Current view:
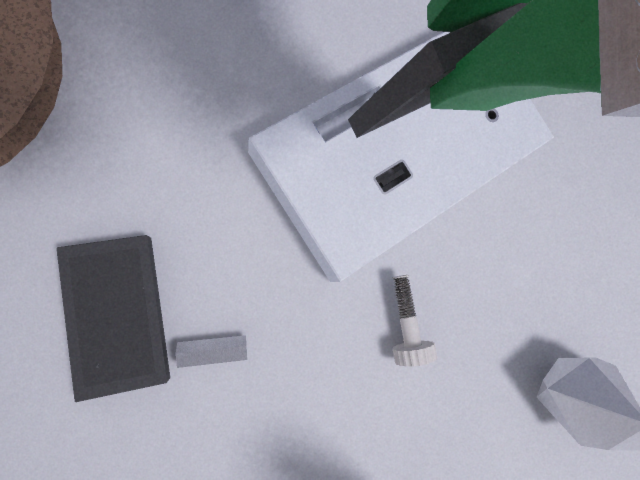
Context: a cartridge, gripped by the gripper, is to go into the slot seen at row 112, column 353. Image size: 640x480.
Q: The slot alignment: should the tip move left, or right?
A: Left
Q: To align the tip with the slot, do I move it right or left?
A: Left
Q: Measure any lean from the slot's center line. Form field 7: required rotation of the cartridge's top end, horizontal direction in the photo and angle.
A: Left, 3°
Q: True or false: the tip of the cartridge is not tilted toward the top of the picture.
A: False
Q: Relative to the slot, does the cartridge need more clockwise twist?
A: No.
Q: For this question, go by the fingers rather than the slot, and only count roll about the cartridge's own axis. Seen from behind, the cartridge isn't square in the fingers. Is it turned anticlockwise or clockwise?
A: anticlockwise
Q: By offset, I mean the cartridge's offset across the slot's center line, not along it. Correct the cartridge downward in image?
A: No
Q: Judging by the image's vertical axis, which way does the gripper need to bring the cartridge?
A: Up
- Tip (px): (389, 111)
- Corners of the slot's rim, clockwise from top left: (313, 122), (379, 85), (391, 103), (325, 141)
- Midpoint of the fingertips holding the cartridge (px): (455, 60)
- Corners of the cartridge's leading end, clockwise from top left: (347, 119), (421, 85), (429, 103), (356, 138)
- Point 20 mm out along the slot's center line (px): (366, 91)
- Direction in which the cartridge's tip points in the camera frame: [-0.24, -0.01, 0.97]
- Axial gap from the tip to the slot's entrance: 23.2 mm
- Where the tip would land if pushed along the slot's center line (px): (370, 133)
